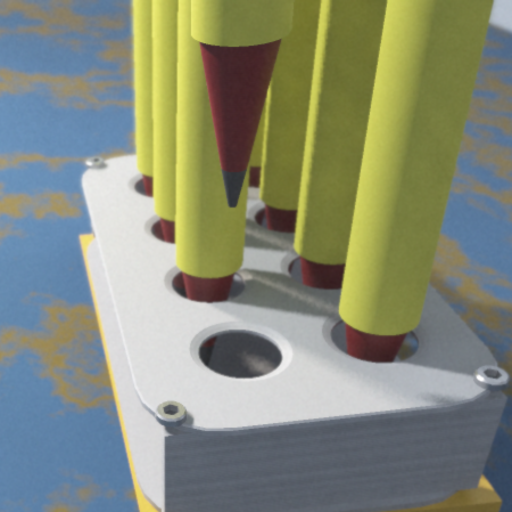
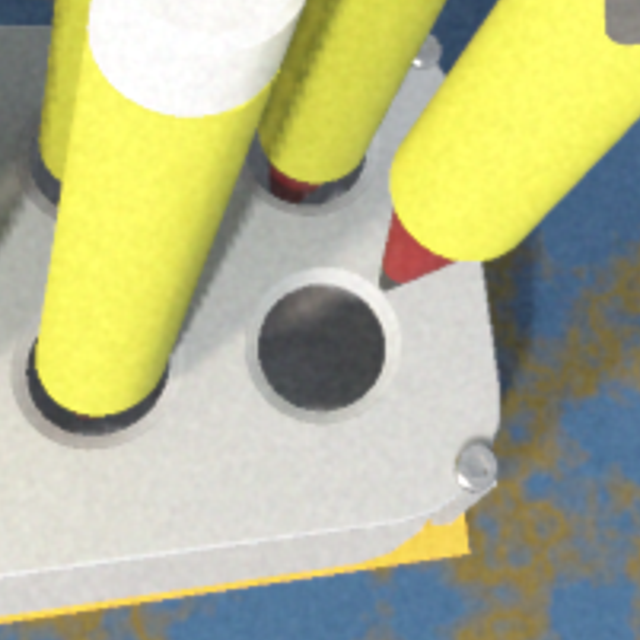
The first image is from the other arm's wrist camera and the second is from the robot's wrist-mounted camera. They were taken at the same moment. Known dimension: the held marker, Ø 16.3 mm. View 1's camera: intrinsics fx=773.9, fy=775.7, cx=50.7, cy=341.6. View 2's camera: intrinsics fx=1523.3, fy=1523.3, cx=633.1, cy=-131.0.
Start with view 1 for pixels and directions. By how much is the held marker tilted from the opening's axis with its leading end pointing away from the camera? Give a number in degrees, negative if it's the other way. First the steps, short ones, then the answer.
If it were straight, the held marker would be seen about 64° from end-on
It's seen about 62° from end-on
Its rear end leans 64 - 62 = 2° toward the camera, so its leading end points away from the camera
=> 2
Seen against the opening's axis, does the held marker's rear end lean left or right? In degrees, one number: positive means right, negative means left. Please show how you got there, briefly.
Leading end at (232, 205)
30 mm back along its center line: (239, 46)
If it were straight, that would be at (241, 44)
The difference has a component of 1.7 px left
At about 6.05 px/mm, that's 1.7 / 6.05 = 0.3 mm
Its rear end leans asin(0.3 / 30) = 1° that way, so its leading end points right
=> -1
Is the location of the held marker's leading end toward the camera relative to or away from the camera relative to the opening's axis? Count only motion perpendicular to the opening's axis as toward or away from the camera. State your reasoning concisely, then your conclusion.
View 1: leading end at (232, 205), opening at (240, 349)
View 2: leading end at (384, 284), opening at (324, 343)
Let g be the gap along the axis, d the offset away from view 1's camera, and s the offset to the right in view 1
s ≈ -3.5 mm
In view 1 it looks 27.6 mm out along the axis: 0.81 g + 0.59 d + 0.01 s = 27.6
In view 2 it looks 2.4 mm across the axis (right is positive): -0.94 d - 0.34 s = 2.4
Solving: g = 35.1 mm, d = -1.3 mm
=> Toward
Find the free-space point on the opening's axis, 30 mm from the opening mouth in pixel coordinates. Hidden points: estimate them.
(249, 227)
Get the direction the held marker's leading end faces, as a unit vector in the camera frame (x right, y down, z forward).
[0.10, 0.79, 0.61]
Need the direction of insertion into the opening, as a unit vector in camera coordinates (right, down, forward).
[0.08, 0.81, 0.58]
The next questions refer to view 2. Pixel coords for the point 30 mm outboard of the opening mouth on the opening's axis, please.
(370, 270)
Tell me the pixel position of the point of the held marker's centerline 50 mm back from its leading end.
(519, 119)
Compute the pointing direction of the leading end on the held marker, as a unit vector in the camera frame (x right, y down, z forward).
[-0.38, 0.53, 0.76]
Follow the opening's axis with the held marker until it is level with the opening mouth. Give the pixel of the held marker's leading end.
(328, 370)
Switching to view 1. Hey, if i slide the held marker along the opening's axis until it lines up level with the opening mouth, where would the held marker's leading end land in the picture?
(224, 352)
